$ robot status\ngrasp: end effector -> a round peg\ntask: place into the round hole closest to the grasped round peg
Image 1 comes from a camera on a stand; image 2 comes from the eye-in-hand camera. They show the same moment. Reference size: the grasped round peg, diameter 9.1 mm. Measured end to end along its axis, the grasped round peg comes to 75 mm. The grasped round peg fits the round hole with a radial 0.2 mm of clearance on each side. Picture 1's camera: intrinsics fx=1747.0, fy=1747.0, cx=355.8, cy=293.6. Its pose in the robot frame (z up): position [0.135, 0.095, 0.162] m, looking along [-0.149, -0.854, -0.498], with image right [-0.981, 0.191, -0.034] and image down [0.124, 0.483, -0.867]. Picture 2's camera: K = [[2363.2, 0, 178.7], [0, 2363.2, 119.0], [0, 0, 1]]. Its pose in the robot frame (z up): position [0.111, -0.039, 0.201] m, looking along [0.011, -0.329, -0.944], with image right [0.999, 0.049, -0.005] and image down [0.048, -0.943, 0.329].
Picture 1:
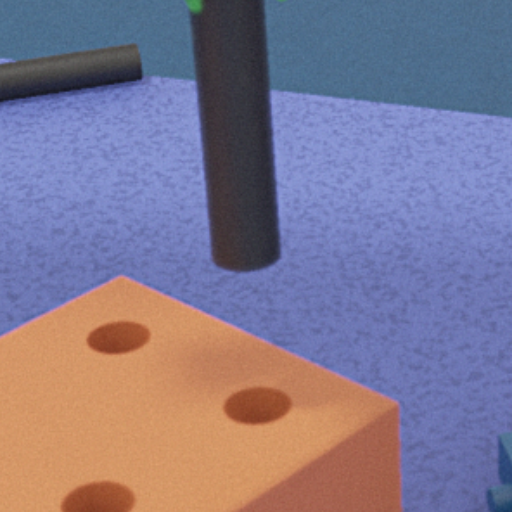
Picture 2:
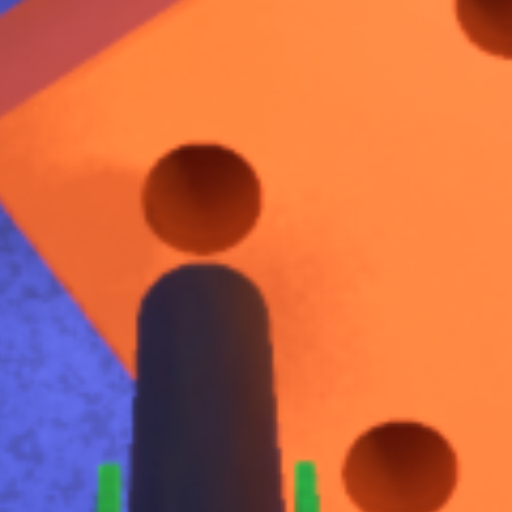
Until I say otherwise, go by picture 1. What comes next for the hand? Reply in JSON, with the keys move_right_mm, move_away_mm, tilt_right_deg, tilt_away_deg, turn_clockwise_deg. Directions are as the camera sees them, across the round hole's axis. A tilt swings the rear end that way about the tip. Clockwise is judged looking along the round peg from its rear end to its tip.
{"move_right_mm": 0.0, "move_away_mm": 0.0, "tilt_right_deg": 0, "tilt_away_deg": 0, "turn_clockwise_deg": 0}
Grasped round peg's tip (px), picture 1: [246, 255]
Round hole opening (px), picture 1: [257, 405]
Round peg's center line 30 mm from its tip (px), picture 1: [229, 39]
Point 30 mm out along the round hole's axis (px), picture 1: [243, 211]
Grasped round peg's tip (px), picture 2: [203, 322]
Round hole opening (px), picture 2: [202, 199]
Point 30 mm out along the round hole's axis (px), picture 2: [203, 363]
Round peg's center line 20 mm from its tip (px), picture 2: [205, 459]
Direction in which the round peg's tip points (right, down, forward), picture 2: [0.00, -0.33, 0.94]
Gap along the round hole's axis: 23.6 mm
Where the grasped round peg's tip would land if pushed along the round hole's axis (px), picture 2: [202, 198]
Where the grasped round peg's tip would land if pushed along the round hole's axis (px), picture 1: [257, 405]
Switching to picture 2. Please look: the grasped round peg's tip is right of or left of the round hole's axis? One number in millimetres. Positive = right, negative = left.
0.0
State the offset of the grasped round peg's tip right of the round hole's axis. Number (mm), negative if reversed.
0.0
